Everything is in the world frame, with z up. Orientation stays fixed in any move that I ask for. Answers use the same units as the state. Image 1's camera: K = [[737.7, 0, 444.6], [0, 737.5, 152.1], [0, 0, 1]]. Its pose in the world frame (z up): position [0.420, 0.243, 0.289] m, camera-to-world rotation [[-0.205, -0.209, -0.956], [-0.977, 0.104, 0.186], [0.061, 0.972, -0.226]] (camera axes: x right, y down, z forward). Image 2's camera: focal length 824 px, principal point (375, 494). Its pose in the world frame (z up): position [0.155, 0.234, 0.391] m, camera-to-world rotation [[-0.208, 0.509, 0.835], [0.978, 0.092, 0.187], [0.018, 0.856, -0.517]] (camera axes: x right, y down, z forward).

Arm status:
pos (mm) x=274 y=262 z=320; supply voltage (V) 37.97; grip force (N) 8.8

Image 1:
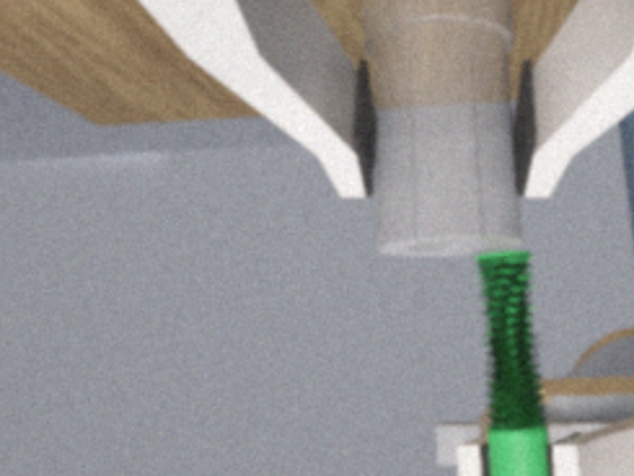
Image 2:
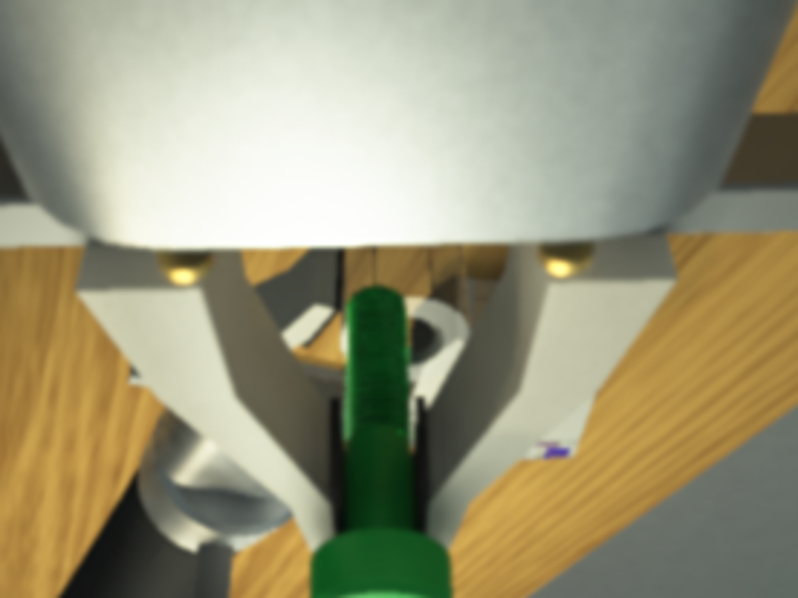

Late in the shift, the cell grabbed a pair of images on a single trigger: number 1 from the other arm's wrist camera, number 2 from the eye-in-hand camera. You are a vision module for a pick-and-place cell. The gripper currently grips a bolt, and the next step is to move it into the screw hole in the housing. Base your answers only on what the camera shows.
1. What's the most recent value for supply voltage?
37.97 V
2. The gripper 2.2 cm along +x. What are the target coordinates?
x=296 y=262 z=320
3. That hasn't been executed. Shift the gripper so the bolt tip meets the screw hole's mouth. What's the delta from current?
x=11 y=9 z=-1
